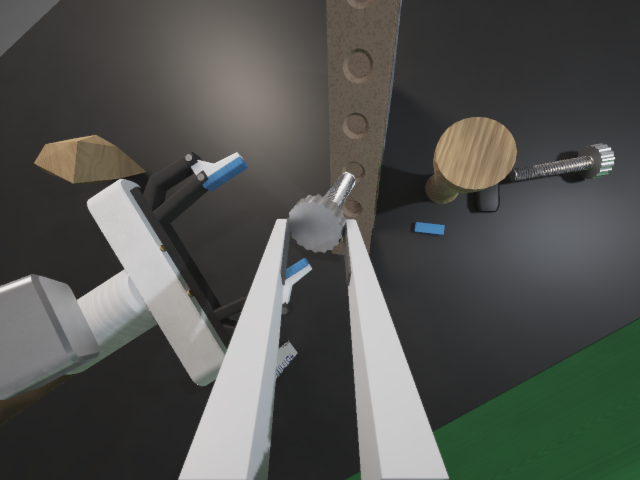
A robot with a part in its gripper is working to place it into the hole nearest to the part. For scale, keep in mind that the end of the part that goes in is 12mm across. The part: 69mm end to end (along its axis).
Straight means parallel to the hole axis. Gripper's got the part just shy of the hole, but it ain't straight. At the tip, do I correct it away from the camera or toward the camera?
Toward
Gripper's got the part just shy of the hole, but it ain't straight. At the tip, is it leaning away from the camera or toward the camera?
Away
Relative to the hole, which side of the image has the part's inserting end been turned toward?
Right
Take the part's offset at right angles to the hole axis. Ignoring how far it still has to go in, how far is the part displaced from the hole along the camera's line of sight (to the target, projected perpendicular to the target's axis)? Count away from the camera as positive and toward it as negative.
+1.9 mm
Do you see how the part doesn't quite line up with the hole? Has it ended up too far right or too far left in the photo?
It's ended up too far left.
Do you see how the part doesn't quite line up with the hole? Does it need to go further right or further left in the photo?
It needs to go further right.
